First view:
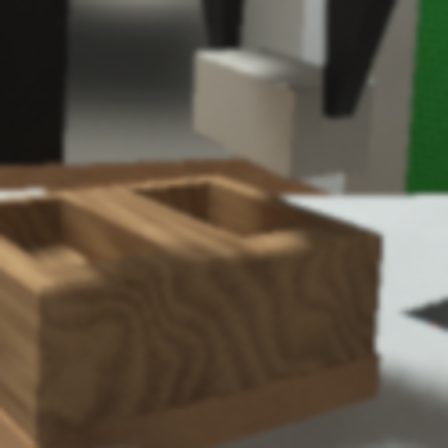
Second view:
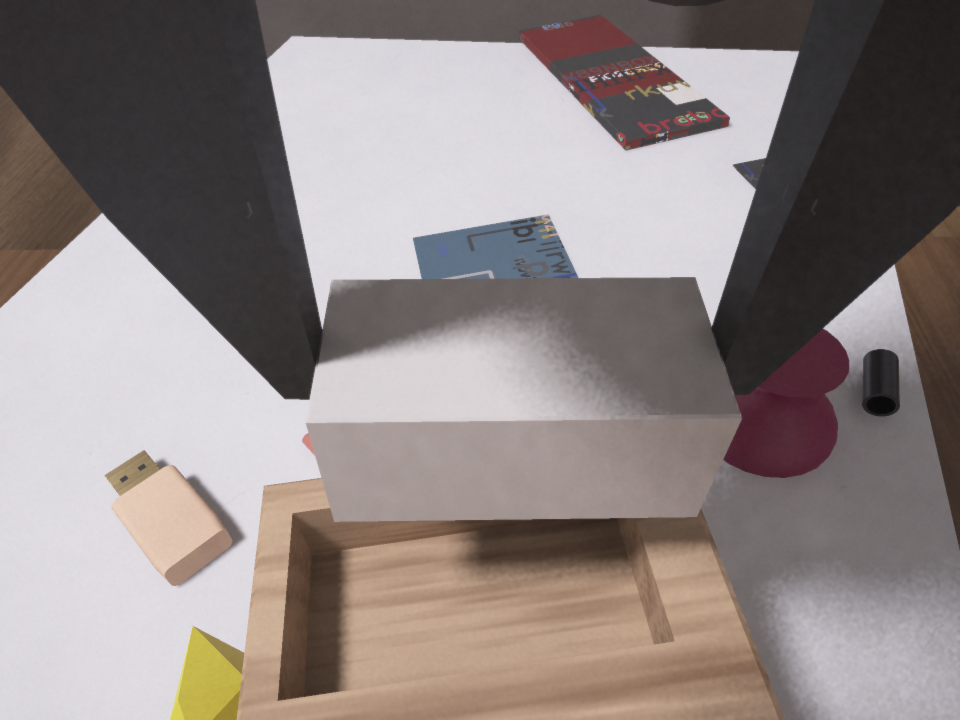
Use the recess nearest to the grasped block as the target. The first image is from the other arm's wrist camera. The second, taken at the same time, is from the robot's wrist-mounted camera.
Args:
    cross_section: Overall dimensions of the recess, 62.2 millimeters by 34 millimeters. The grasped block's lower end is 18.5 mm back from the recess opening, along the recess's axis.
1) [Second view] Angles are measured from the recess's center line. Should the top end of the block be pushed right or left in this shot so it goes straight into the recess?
Left.

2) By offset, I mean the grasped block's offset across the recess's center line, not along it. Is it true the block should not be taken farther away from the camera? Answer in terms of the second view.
Yes

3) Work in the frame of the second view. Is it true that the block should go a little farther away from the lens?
No

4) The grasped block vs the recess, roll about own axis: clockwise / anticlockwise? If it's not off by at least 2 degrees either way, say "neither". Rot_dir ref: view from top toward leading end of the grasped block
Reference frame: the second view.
Clockwise

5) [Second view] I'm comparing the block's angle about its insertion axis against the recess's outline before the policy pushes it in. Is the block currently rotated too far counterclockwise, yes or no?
No.

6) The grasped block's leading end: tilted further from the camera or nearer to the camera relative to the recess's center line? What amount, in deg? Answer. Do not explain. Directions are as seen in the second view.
Further, 3 degrees

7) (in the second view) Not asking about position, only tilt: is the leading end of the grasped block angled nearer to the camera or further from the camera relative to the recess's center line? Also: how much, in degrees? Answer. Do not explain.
Further, 3 degrees

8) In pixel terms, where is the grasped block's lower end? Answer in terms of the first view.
(274, 150)

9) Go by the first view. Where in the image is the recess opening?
(223, 206)

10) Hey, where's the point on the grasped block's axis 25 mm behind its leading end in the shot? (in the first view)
(279, 68)

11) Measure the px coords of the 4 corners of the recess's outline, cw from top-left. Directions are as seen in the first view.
(124, 189), (210, 180), (333, 224), (239, 238)

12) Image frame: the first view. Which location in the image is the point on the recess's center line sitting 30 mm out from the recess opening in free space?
(228, 108)

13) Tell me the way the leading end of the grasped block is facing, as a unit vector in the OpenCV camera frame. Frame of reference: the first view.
[-0.04, 0.98, 0.21]

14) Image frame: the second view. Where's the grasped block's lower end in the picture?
(511, 447)

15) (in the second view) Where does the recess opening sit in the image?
(466, 571)

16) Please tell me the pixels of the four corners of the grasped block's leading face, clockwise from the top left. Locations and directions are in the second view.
(352, 387), (662, 383), (696, 518), (334, 523)

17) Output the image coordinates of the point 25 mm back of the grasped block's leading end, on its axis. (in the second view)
(519, 344)

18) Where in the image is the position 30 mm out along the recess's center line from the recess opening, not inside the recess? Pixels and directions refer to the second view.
(448, 467)

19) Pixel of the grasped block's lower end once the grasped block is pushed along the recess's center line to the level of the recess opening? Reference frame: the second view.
(515, 510)

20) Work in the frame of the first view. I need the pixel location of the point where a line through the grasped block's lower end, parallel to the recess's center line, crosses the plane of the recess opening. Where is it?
(271, 210)

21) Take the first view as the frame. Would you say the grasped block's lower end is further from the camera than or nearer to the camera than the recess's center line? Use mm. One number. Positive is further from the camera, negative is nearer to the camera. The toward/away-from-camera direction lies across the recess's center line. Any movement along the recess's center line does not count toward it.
-1.4

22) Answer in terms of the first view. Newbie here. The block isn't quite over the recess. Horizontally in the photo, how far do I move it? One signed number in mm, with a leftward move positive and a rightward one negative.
+14.8 mm

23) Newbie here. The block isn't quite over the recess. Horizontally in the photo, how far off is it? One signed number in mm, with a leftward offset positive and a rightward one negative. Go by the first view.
-14.8 mm
